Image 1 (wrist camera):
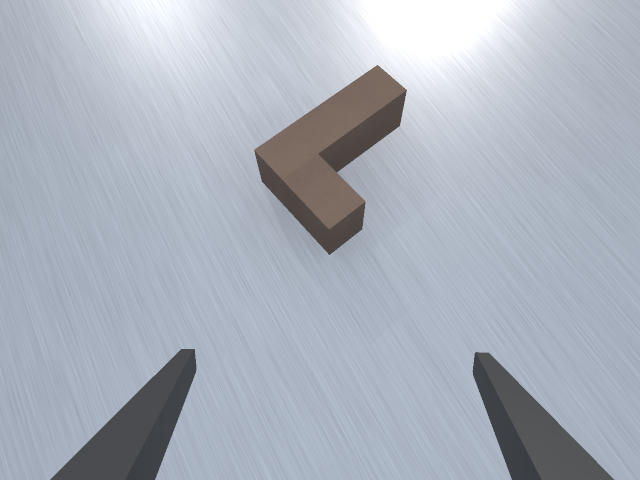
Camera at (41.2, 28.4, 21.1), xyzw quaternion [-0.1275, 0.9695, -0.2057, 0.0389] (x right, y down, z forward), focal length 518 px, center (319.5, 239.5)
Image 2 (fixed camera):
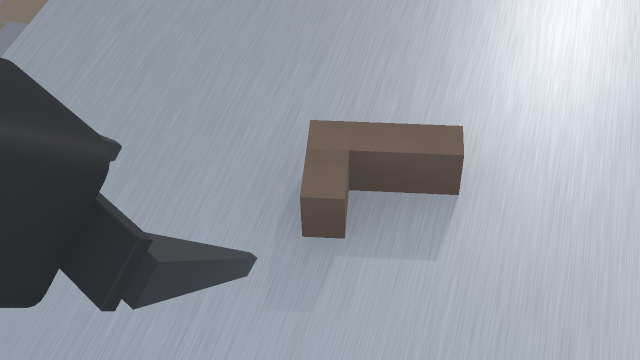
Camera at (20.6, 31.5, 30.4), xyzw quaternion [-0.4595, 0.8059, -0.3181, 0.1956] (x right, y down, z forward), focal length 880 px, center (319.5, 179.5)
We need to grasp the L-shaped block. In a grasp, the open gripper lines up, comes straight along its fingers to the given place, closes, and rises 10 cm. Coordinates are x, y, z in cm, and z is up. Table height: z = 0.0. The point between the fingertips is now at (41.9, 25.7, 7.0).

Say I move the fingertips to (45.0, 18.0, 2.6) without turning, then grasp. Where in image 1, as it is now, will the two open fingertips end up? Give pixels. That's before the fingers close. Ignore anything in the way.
(218, 180) and (399, 180)

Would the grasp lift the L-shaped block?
No
